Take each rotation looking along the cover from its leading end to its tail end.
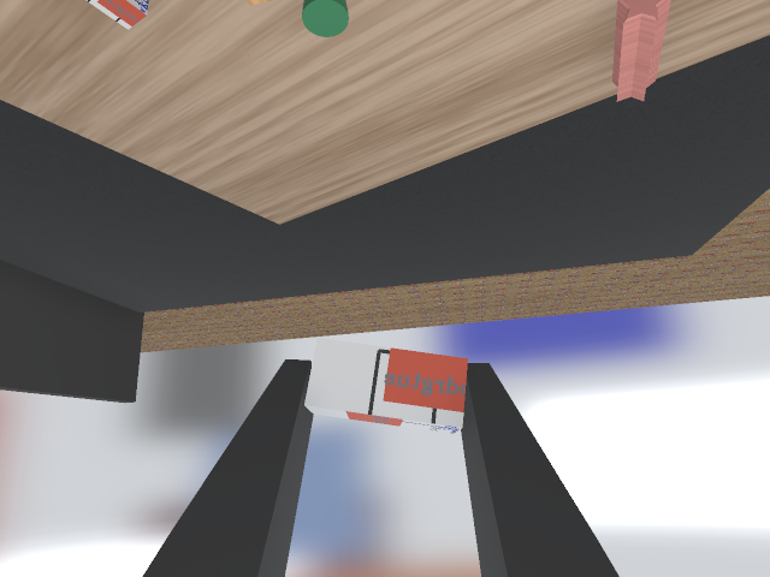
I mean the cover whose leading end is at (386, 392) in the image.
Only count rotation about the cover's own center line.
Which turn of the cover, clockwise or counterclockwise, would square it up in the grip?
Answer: Clockwise
